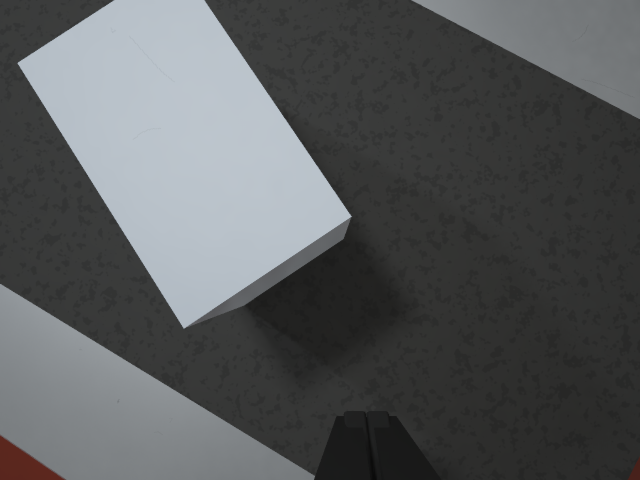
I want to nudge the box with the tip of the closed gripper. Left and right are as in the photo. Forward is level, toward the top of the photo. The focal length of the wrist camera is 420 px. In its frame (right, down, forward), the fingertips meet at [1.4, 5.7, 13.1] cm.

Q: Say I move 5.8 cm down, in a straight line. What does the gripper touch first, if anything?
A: Nothing

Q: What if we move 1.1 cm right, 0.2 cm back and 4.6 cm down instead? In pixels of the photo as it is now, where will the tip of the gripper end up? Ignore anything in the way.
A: [384, 388]

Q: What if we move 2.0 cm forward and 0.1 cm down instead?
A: [365, 356]
